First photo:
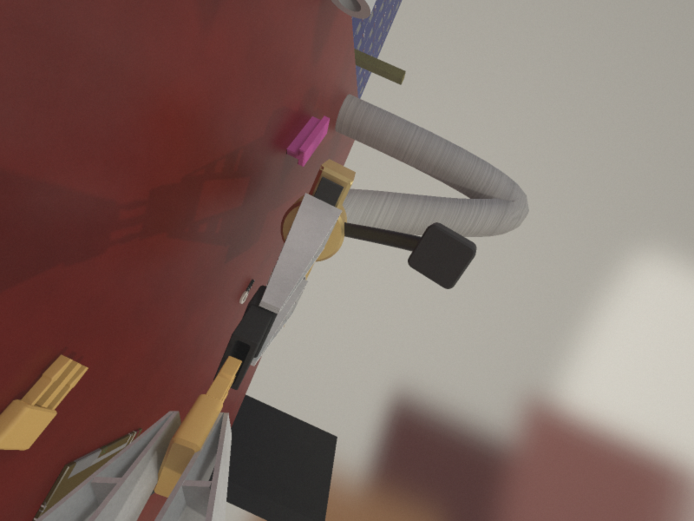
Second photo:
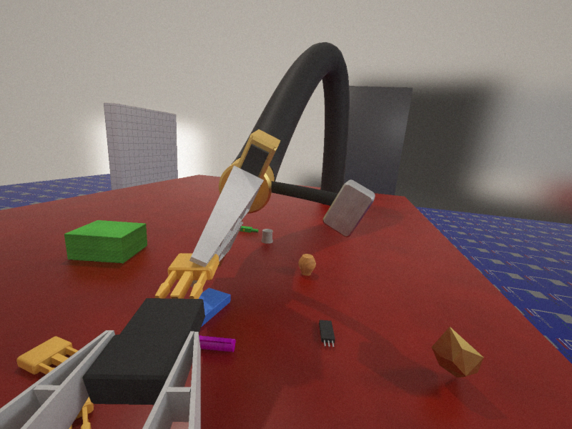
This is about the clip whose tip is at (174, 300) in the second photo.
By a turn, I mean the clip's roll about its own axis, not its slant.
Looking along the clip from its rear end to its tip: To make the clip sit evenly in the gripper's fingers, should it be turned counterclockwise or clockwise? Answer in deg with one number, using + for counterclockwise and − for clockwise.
26
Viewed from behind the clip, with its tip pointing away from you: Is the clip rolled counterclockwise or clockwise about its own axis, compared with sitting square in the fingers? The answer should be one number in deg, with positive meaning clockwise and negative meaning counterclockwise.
26
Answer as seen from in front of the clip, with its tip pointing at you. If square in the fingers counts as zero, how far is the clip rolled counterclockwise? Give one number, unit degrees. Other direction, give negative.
26
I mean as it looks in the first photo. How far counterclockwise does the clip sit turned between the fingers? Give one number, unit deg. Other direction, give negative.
-26
